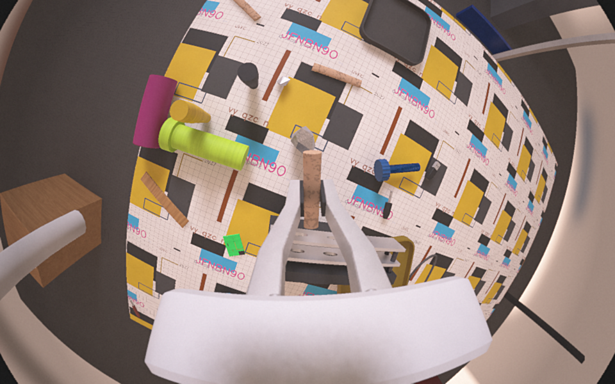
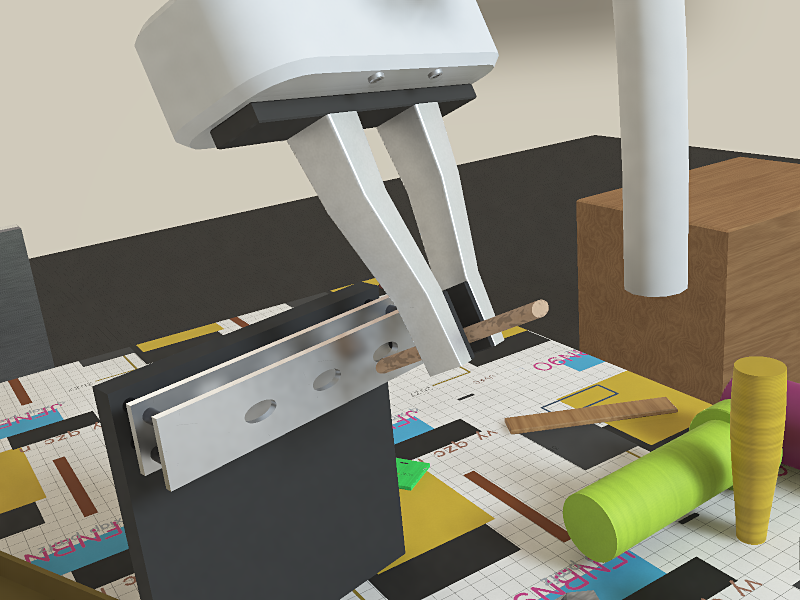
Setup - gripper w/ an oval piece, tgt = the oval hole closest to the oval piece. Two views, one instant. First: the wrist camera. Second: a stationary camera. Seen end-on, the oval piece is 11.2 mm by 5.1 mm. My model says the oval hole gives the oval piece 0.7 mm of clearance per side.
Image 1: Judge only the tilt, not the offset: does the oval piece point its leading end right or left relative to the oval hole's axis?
right

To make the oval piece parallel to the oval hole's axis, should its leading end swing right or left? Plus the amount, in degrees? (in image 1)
left, 7 degrees

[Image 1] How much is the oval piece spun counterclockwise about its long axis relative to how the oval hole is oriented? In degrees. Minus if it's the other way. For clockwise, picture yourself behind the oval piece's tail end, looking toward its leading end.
-3

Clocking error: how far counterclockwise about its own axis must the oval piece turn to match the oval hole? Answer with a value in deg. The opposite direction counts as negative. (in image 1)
+3

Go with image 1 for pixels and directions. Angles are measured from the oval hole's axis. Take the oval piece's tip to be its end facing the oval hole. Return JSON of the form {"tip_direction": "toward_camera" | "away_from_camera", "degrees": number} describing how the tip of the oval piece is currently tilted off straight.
{"tip_direction": "away_from_camera", "degrees": 28}

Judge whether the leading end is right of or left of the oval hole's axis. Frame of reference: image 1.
right

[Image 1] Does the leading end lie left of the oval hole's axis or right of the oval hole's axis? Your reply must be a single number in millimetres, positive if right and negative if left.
+7.3

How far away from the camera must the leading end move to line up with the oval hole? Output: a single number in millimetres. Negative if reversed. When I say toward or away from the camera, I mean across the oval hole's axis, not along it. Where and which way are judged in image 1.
-2.1

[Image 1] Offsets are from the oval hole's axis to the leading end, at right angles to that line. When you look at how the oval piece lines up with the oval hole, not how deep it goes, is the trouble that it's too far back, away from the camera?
Yes
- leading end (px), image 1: (311, 226)
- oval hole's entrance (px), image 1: (300, 234)
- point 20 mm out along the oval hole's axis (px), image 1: (304, 210)
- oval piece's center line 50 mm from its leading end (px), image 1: (312, 173)
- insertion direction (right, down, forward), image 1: [-0.18, 0.96, 0.21]
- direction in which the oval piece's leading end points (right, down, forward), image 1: [0.00, 0.78, 0.63]
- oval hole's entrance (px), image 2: (385, 351)
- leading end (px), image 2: (385, 365)
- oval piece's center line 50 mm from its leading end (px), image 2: (500, 323)
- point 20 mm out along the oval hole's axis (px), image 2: (426, 364)
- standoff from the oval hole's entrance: 7.3 mm
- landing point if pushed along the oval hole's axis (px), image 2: (370, 360)
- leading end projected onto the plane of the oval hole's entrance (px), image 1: (309, 235)
